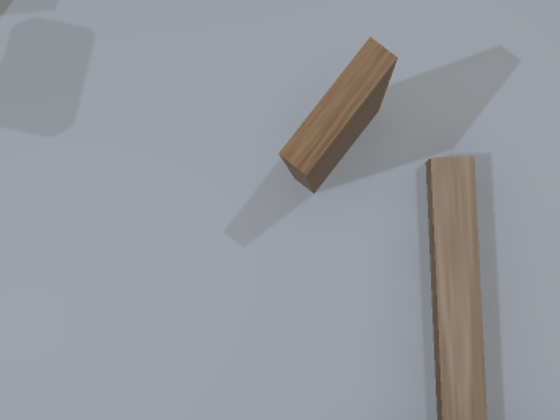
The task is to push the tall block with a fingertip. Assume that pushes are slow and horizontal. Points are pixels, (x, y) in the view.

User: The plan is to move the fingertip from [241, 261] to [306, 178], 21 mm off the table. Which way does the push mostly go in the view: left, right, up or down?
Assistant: up

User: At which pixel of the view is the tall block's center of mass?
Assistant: [337, 128]

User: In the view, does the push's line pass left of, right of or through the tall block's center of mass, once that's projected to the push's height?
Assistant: Through it

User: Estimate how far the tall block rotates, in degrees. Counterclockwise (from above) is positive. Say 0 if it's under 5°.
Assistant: 0
